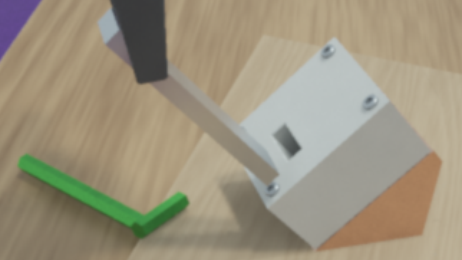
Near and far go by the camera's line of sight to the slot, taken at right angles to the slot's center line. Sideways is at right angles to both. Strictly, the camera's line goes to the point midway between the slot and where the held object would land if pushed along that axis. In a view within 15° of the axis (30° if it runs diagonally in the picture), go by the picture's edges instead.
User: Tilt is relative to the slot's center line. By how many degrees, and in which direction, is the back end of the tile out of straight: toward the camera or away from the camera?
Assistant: 6°, away from the camera
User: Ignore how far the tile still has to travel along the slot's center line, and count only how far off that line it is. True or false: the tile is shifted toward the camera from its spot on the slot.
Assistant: True
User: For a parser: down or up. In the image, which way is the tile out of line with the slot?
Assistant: down
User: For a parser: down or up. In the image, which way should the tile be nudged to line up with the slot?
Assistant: up
